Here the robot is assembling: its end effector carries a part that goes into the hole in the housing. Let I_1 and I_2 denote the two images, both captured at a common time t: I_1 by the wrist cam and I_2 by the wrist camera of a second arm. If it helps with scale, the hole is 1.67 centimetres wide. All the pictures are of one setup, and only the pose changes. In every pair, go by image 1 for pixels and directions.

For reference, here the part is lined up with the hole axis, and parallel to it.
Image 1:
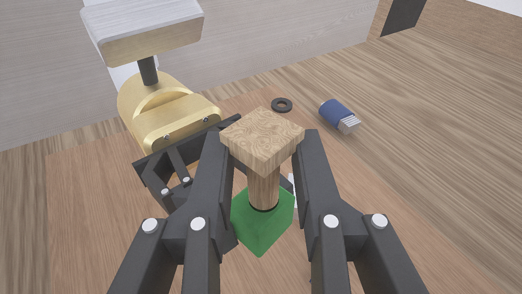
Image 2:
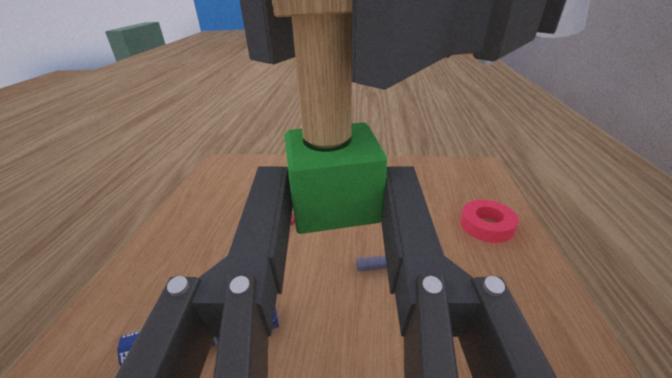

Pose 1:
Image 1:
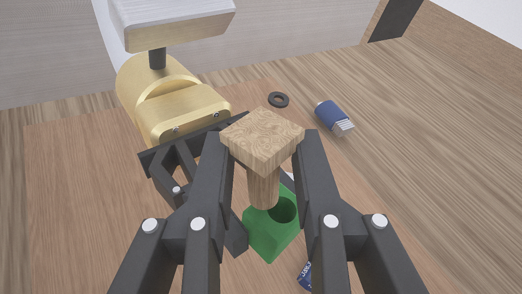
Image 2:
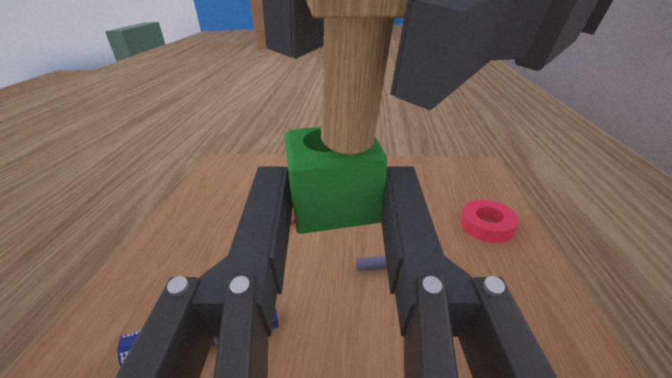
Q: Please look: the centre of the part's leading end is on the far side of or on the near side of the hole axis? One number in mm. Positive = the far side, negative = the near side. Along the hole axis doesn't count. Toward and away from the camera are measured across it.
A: 0
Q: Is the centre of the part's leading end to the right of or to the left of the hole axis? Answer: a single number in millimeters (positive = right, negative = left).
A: -11

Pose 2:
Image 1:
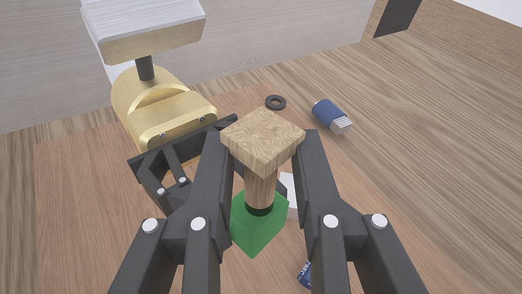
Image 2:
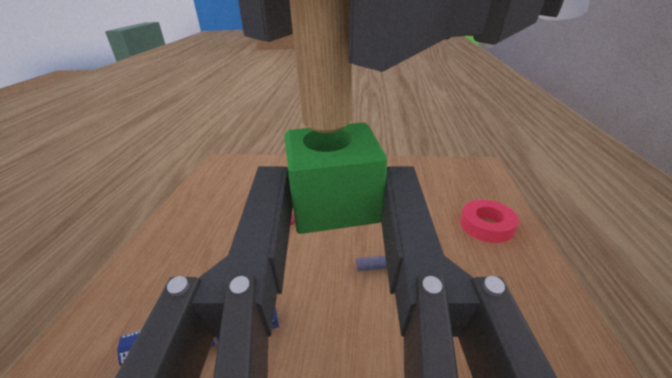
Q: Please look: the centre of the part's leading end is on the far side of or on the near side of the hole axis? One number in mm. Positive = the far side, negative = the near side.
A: 0
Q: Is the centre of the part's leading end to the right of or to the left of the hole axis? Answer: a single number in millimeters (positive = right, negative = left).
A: 0

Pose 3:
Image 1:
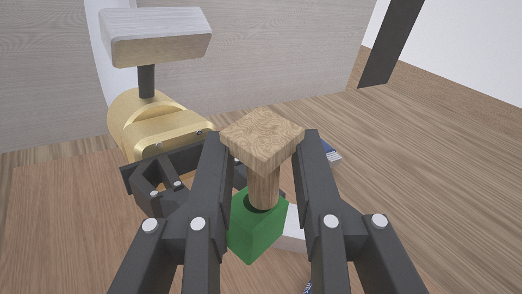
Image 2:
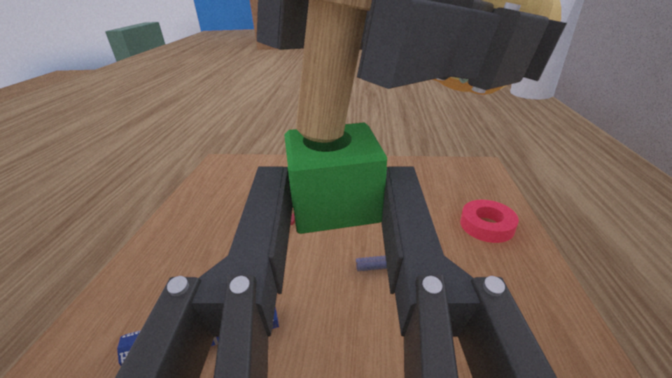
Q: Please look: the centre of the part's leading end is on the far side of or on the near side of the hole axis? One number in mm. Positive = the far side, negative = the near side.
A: 1
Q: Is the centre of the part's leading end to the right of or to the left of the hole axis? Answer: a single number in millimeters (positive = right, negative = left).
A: 3
